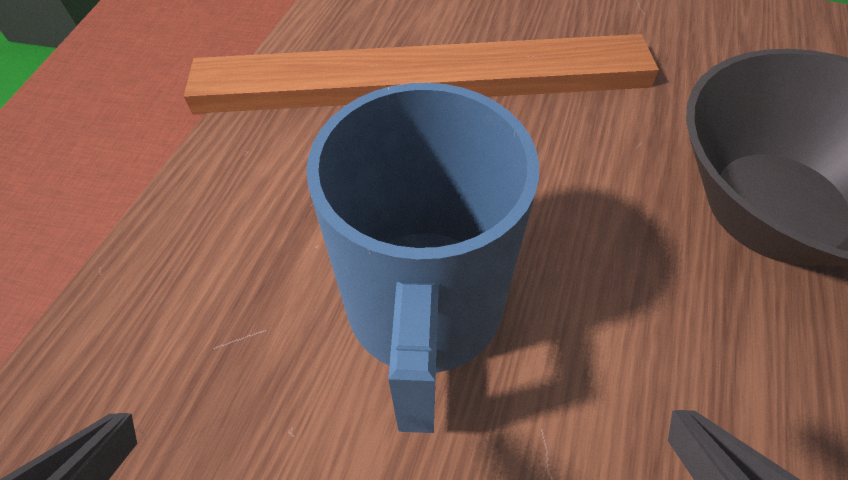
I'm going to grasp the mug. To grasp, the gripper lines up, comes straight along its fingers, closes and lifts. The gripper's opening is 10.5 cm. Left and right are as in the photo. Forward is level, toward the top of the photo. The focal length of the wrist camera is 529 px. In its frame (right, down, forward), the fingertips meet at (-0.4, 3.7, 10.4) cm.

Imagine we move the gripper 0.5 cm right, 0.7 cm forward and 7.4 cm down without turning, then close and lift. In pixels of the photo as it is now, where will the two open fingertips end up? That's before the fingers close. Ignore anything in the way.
(264, 463) and (592, 461)

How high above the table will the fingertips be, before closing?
2.6 cm

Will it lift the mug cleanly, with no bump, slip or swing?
No
